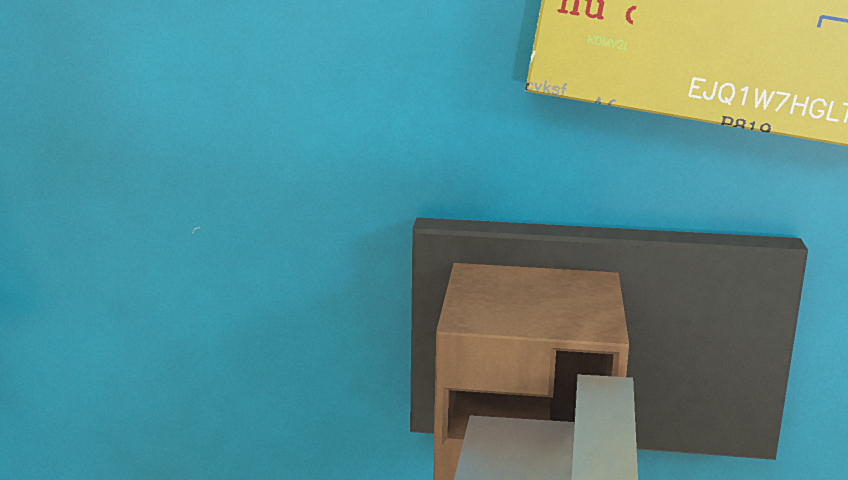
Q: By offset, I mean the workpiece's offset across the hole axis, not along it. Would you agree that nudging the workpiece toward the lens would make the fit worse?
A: No
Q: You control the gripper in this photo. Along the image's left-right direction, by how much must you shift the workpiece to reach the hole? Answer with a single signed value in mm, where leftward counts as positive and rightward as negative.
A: +4.3 mm
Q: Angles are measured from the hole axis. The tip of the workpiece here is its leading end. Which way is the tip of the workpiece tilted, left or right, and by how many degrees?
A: Right, 3 degrees
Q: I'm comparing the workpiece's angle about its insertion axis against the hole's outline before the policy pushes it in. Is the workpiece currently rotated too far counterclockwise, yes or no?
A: Yes.
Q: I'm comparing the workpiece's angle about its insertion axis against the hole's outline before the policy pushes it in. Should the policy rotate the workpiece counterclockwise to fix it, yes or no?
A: No.
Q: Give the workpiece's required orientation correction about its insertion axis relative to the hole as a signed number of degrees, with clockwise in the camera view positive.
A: 2°
